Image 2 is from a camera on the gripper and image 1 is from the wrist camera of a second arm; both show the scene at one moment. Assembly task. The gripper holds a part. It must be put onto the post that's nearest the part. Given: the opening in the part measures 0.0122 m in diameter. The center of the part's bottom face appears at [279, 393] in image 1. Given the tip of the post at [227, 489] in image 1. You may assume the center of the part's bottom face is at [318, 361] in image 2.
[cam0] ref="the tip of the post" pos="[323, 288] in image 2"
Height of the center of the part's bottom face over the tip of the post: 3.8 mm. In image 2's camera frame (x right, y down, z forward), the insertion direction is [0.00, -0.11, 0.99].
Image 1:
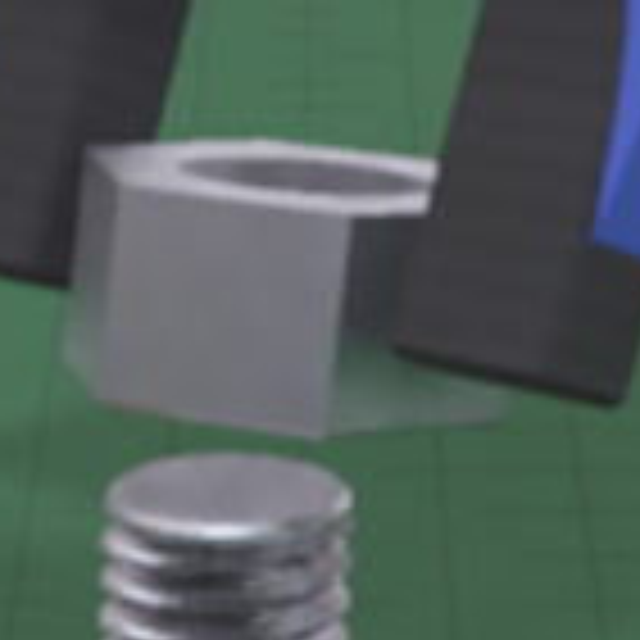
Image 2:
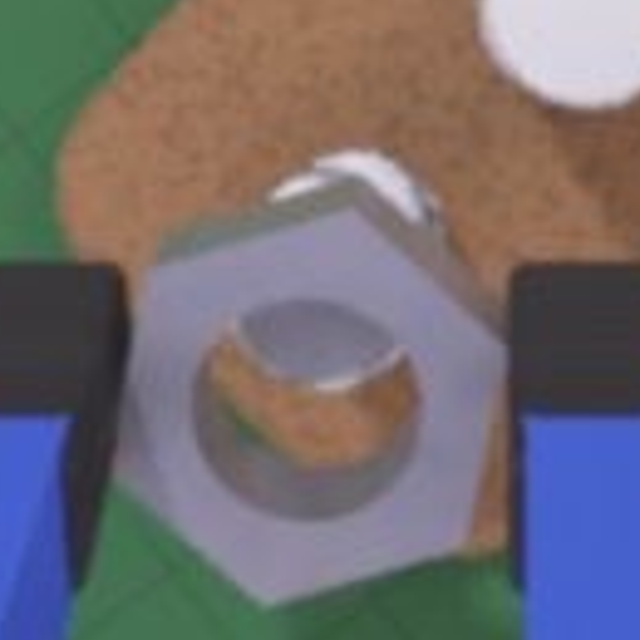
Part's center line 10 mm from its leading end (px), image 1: [304, 180]
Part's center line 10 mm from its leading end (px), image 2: [307, 410]
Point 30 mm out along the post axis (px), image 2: [283, 347]
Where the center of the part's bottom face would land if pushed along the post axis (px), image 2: [323, 353]
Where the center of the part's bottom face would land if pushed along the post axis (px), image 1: [276, 470]

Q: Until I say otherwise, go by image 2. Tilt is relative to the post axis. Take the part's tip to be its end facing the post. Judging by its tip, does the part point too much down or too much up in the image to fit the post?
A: up

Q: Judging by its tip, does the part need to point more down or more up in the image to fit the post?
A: down

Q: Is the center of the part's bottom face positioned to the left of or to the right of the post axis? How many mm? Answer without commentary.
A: 0 mm

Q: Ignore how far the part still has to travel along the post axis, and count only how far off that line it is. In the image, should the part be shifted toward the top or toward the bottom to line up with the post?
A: Toward the top

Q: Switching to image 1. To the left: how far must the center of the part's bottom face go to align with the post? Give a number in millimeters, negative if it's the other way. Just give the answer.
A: 2

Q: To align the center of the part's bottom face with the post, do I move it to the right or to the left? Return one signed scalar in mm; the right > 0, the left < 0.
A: -2
